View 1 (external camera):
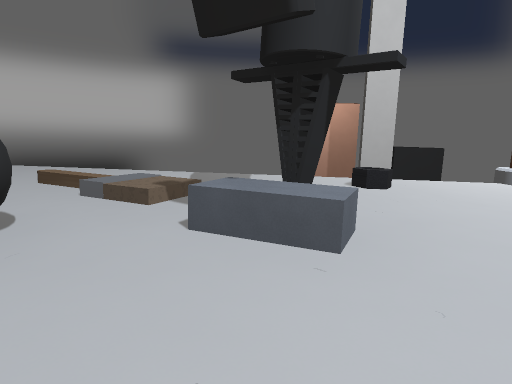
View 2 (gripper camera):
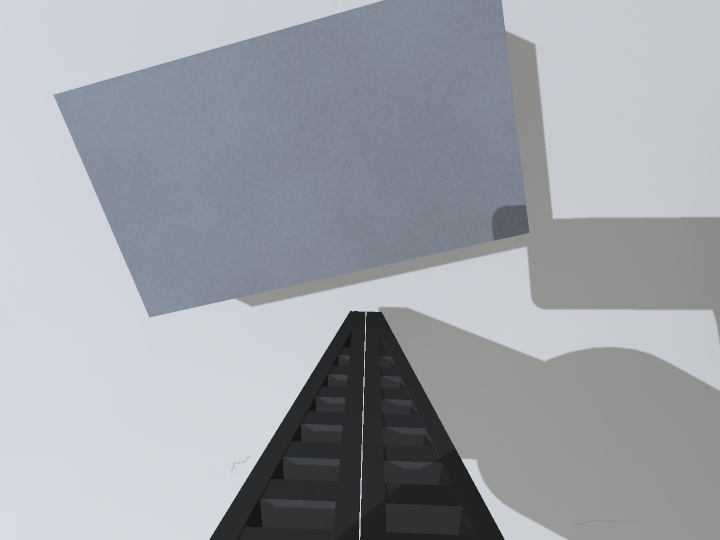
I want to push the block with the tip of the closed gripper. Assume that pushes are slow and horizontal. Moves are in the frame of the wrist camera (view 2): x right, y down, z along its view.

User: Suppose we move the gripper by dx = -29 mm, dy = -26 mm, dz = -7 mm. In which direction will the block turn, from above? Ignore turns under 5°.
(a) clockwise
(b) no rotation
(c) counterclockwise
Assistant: a

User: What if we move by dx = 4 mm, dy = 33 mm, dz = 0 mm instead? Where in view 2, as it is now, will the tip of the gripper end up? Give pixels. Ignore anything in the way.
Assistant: (379, 471)
